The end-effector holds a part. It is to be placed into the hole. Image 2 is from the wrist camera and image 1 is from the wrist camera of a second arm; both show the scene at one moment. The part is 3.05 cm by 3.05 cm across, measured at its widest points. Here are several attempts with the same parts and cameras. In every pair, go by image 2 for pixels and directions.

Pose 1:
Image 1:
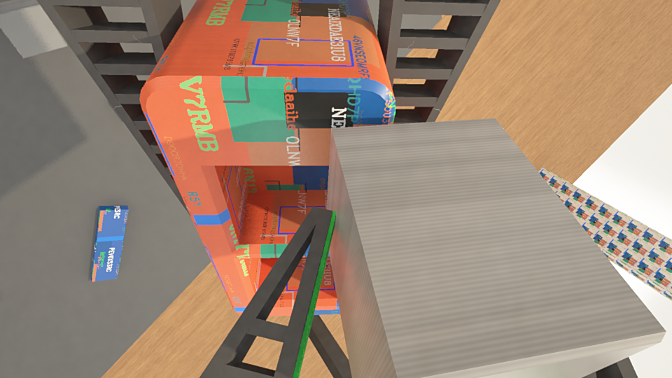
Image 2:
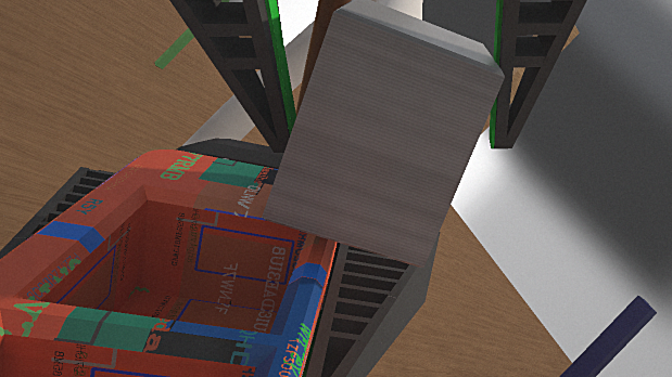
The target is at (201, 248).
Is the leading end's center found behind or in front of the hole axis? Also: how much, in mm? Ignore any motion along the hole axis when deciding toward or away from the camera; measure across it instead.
behind, 13.9 mm
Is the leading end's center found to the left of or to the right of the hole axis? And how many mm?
right, 25.7 mm
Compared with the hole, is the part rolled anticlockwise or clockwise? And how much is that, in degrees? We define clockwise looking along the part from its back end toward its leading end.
clockwise, 1 degree
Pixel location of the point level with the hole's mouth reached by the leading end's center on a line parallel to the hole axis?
(350, 223)

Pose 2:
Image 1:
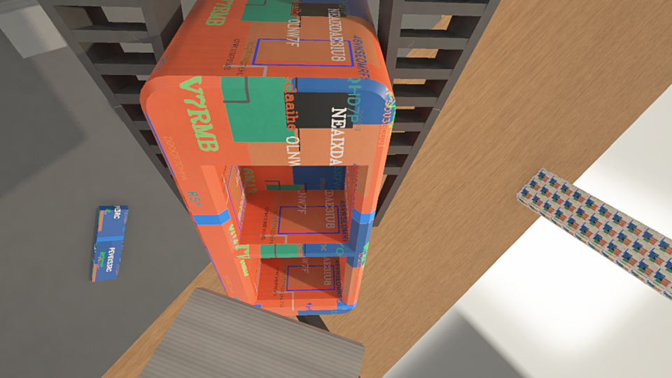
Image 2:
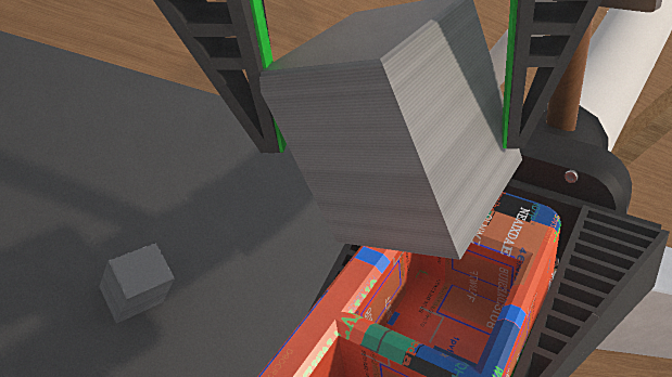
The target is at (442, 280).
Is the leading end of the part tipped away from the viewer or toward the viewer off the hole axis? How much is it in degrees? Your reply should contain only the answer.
toward, 9 degrees
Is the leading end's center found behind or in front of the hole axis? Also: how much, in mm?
in front, 2.6 mm
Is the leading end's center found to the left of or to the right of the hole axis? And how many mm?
left, 1.9 mm
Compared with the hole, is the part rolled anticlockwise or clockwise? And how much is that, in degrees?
clockwise, 2 degrees
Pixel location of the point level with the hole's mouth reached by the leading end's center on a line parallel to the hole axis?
(435, 289)

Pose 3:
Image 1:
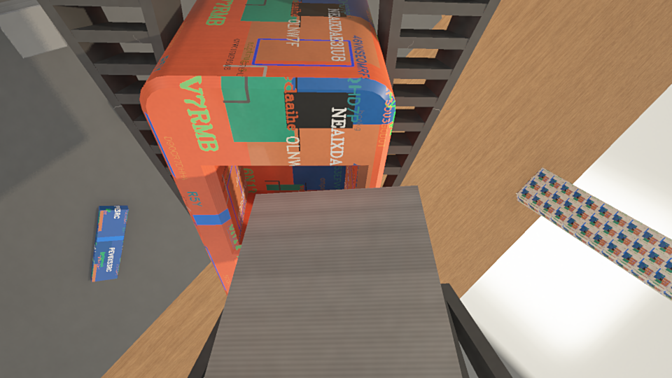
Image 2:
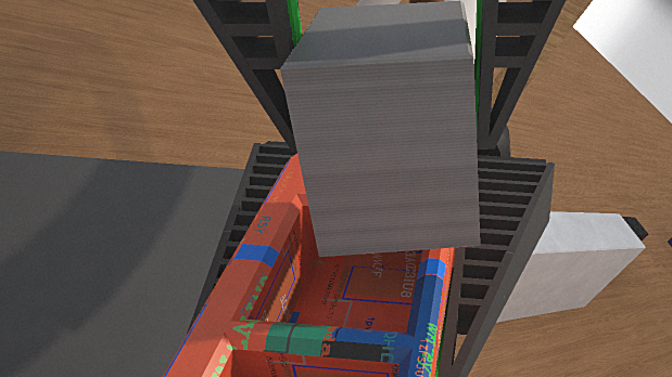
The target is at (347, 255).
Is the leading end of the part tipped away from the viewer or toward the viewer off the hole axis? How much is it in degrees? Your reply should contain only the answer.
toward, 6 degrees
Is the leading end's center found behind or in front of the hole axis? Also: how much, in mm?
behind, 2.2 mm
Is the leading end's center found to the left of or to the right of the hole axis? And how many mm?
right, 13.2 mm
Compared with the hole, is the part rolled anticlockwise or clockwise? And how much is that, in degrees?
anticlockwise, 8 degrees
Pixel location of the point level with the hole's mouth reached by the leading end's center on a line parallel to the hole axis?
(406, 238)

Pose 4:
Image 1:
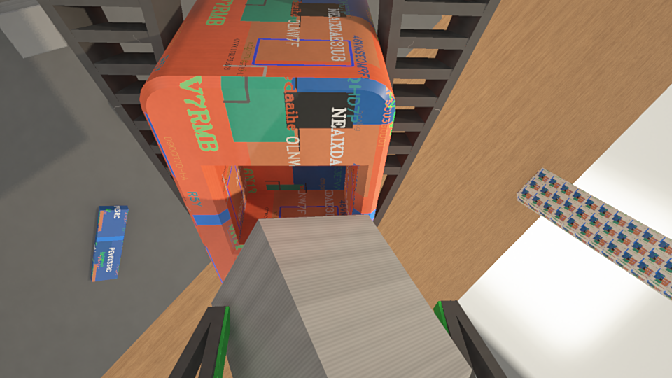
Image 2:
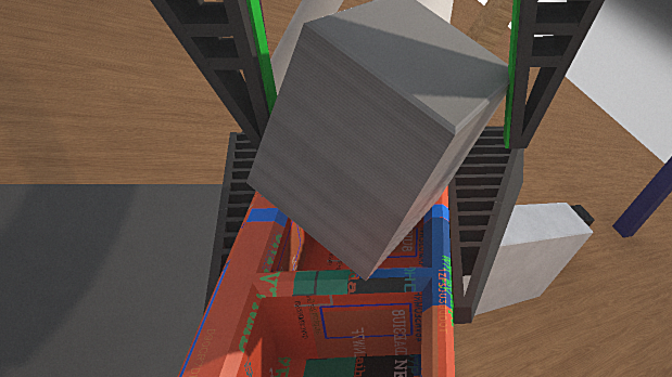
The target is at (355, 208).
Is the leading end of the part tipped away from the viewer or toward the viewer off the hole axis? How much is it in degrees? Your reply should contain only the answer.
away, 9 degrees
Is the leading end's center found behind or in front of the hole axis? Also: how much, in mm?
in front, 4.3 mm
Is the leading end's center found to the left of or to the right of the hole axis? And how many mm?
left, 0.8 mm
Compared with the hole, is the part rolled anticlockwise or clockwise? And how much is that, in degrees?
clockwise, 29 degrees
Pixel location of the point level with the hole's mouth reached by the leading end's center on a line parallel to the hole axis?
(353, 222)

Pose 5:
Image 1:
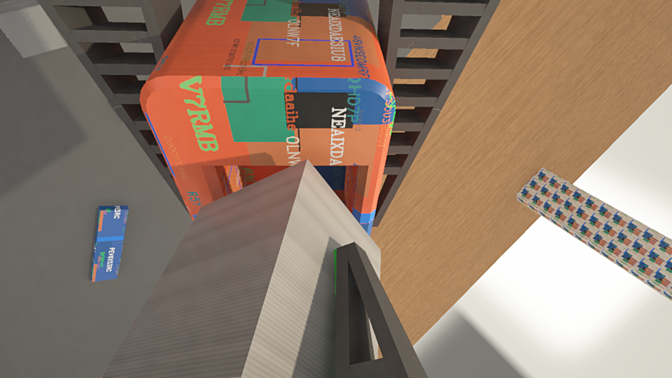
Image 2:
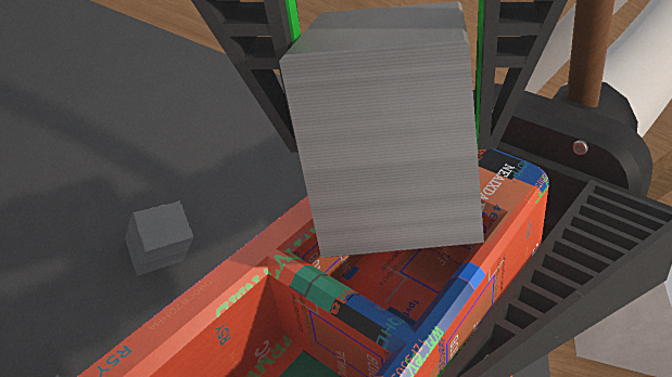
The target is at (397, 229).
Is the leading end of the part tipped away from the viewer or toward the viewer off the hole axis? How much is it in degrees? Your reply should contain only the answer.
toward, 10 degrees
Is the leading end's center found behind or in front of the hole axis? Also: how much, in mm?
behind, 1.4 mm
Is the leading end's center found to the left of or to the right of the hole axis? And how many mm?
right, 2.4 mm
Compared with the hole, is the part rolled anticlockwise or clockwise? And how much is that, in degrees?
anticlockwise, 35 degrees
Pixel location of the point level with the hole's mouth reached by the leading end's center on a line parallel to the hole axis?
(408, 223)
